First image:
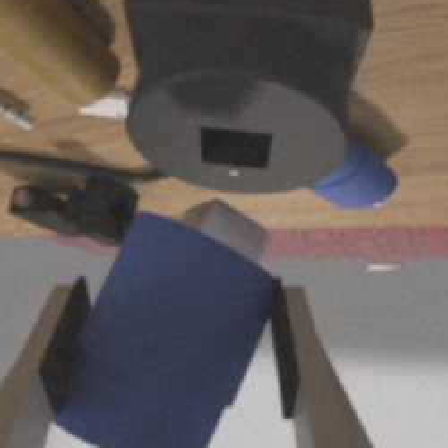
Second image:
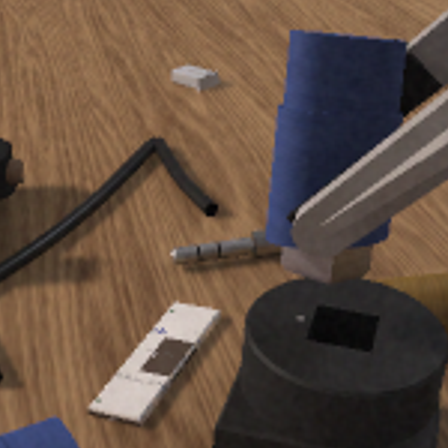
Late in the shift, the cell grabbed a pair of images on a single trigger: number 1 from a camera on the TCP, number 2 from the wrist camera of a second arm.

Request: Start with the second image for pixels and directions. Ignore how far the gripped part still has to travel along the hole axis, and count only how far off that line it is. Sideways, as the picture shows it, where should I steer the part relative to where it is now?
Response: Further right
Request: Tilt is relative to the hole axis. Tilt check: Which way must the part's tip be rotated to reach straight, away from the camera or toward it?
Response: The tip must be rotated 16° away from the camera.
